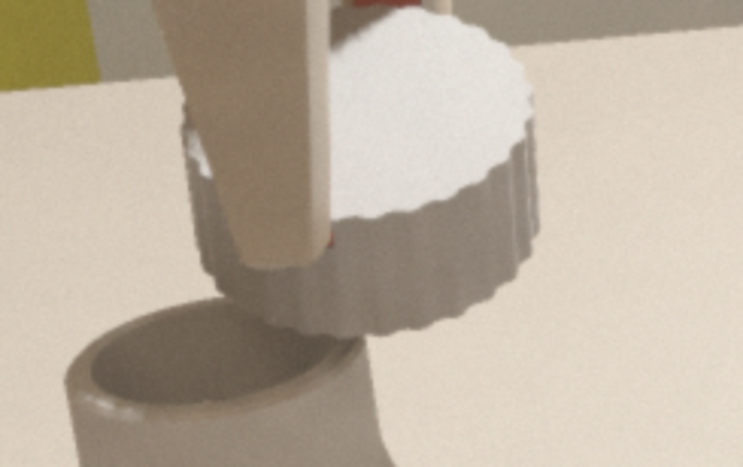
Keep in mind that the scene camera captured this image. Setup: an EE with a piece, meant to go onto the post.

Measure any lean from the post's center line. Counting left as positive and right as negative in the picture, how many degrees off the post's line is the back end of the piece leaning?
-2°
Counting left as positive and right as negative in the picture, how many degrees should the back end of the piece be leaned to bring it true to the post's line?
2°
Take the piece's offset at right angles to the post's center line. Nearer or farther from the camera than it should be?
farther
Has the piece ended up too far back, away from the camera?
Yes
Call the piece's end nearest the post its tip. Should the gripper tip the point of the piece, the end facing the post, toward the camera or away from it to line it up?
Toward the camera
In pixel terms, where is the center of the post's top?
[213, 352]
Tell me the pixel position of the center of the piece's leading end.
[368, 225]
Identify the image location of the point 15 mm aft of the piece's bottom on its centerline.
[358, 121]
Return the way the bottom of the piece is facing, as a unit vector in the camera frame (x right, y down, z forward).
[0.05, 0.78, 0.63]
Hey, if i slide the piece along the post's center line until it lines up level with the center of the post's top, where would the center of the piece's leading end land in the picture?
[379, 297]
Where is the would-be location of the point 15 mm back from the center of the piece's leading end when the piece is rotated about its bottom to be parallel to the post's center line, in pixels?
[349, 102]
